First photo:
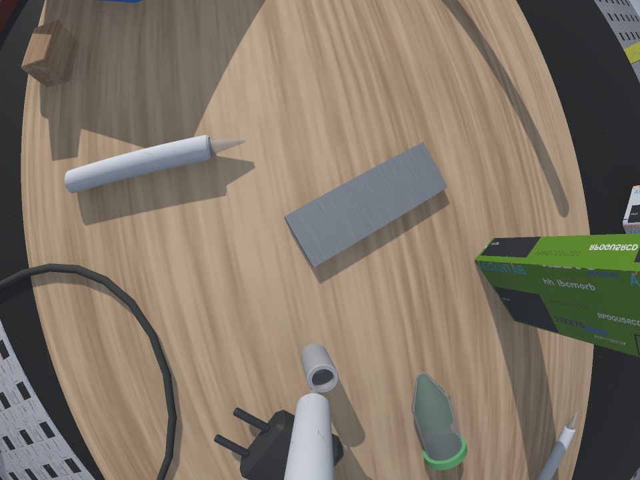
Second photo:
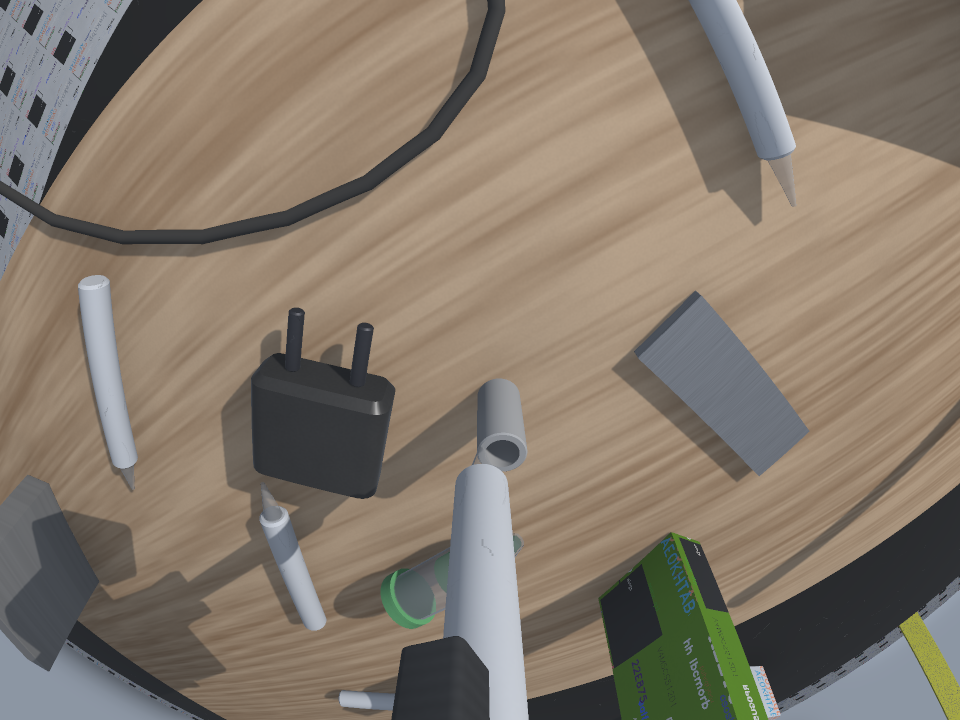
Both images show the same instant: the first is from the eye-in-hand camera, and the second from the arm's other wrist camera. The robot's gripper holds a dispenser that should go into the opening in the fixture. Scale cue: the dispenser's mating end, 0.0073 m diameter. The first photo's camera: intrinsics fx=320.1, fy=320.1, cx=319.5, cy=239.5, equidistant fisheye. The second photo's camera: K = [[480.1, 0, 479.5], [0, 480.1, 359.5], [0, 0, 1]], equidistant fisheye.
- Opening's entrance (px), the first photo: [323, 379]
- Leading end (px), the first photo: [314, 389]
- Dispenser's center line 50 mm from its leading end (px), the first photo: [310, 464]
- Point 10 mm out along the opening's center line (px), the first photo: [327, 390]
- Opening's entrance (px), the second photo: [502, 453]
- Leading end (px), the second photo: [481, 449]
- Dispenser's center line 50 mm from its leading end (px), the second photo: [482, 599]
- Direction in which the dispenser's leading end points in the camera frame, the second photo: [0.00, -0.32, 0.95]
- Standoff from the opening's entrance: 0.3 mm
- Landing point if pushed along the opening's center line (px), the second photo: [481, 448]
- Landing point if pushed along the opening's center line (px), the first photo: [314, 389]
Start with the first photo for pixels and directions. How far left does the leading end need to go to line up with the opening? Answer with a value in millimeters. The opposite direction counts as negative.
-4.5
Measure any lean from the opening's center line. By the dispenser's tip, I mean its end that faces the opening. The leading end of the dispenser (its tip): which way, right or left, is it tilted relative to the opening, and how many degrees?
Right, 7°
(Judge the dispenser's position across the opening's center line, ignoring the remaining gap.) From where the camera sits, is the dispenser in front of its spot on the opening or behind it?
behind
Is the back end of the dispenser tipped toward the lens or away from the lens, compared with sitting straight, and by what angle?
Toward the lens, 5°
